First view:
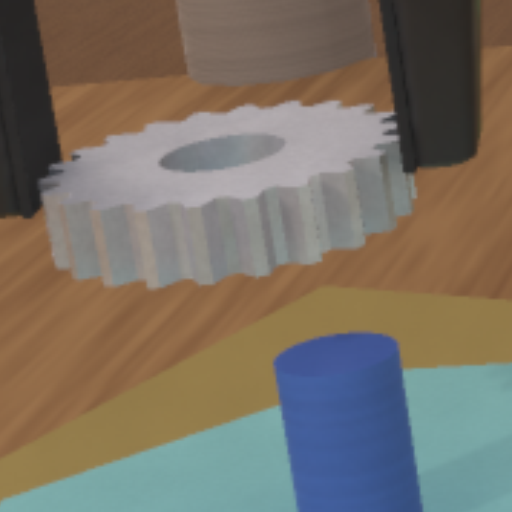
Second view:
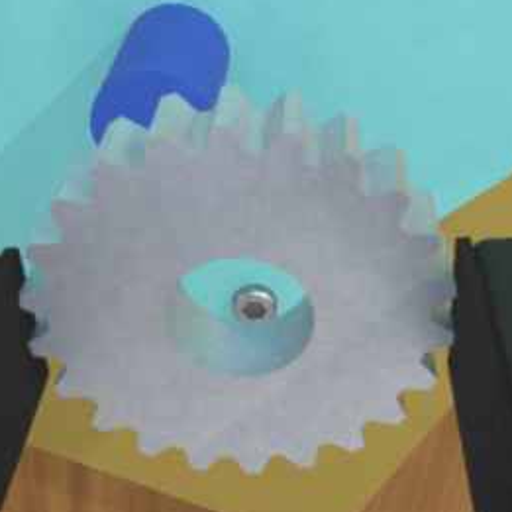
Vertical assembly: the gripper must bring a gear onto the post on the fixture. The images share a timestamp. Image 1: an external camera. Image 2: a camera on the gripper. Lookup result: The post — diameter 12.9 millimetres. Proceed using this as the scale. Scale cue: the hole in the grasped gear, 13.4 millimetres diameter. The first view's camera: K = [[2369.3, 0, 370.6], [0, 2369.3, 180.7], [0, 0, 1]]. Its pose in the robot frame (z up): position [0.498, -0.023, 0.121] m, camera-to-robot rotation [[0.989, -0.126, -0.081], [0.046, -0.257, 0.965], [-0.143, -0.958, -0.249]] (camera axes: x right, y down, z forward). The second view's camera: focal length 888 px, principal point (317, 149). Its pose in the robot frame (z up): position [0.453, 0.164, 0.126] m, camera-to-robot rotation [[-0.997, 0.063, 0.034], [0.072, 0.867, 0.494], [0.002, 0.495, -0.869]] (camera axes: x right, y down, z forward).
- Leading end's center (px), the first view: (234, 224)
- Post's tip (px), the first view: (336, 353)
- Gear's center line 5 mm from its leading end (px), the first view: (226, 179)
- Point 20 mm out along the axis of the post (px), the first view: (306, 166)
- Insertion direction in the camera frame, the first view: [0.14, 0.96, 0.25]
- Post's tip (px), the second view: (152, 127)
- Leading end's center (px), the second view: (245, 267)
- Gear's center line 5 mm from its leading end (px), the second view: (241, 299)
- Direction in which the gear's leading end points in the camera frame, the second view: [0.00, -0.47, 0.88]
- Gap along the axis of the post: 12 mm
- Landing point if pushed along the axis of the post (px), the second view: (253, 198)
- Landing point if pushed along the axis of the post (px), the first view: (252, 335)
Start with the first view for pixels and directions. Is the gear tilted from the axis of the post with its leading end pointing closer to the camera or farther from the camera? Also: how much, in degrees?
Farther, 1°
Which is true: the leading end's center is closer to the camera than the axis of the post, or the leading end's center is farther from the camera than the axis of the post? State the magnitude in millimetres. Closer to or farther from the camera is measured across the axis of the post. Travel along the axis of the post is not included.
Farther, 11 mm
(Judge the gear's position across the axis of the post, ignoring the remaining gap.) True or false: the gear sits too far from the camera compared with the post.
True
